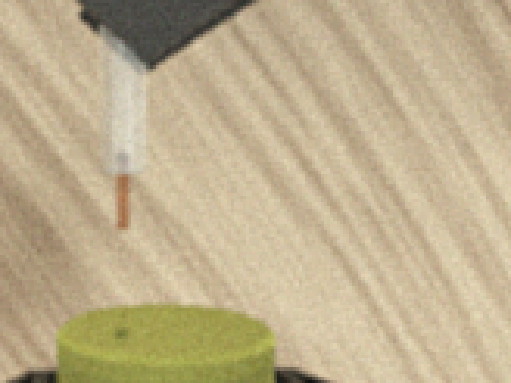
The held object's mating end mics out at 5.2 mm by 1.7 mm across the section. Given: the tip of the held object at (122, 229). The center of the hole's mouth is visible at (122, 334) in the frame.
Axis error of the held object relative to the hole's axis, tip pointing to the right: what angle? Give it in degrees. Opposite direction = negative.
-0.3
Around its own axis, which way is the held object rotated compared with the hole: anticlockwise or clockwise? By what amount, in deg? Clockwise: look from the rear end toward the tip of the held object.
Unclear from this view: probably between 15.0° clockwise and 26.0° anticlockwise. A closer look or another angle would help.
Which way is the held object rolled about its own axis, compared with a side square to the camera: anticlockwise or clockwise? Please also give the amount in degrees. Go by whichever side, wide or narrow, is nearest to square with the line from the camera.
Can't tell exactly from this view: somewhere between 15.0° clockwise and 25.0° anticlockwise. I'd look again from closer, or from another side.
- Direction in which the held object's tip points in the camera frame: [-0.01, 0.99, 0.17]
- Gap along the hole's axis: 15.4 mm
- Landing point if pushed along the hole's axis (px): (122, 334)
